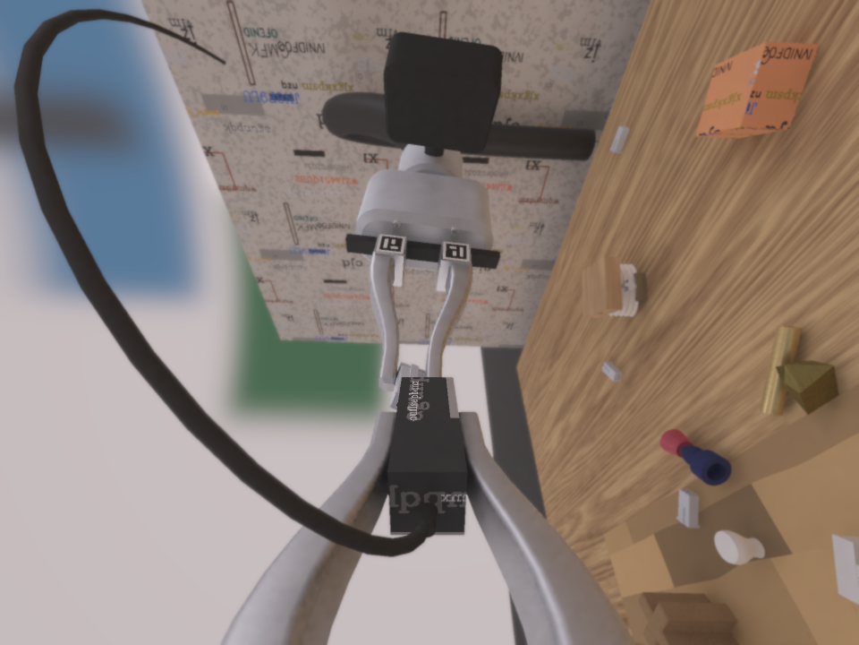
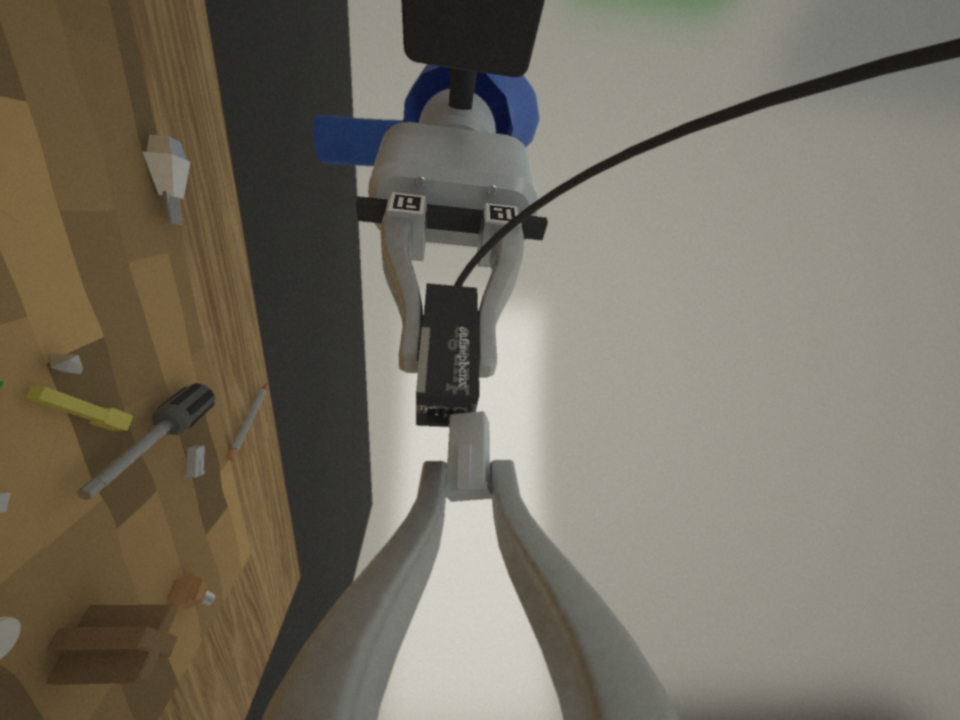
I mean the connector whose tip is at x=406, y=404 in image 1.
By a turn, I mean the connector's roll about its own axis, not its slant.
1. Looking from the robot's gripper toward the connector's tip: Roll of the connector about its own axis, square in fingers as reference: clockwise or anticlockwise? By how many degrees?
15 deg anticlockwise
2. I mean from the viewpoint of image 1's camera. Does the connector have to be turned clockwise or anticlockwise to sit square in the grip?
Anticlockwise
